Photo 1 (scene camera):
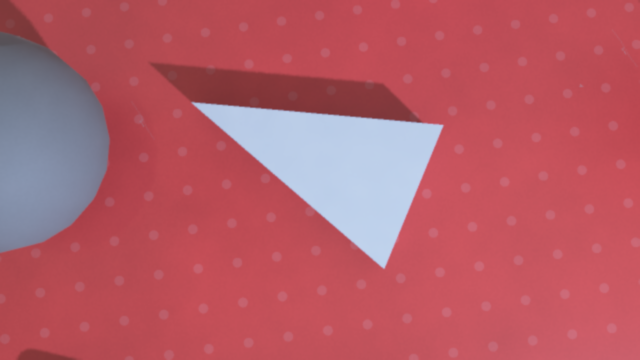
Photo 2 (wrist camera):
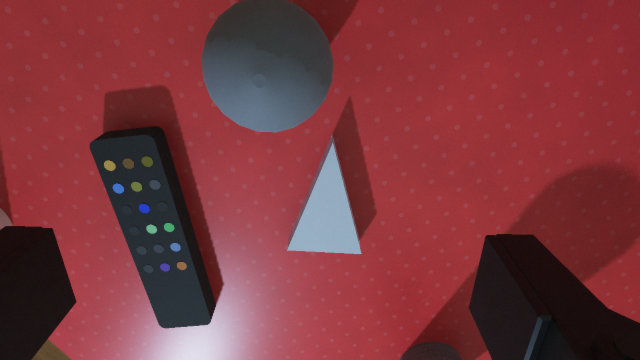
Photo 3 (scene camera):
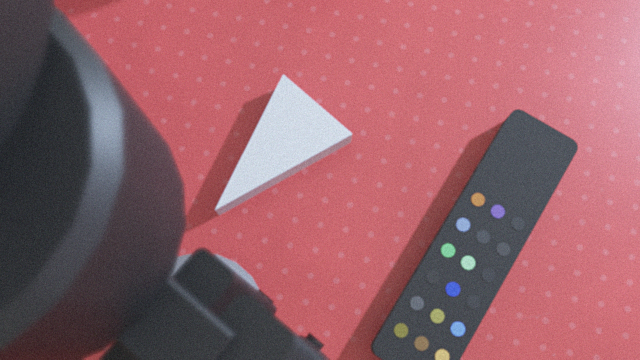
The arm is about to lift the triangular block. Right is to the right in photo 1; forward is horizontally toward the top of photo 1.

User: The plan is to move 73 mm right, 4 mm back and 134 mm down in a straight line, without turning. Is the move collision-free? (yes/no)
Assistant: yes
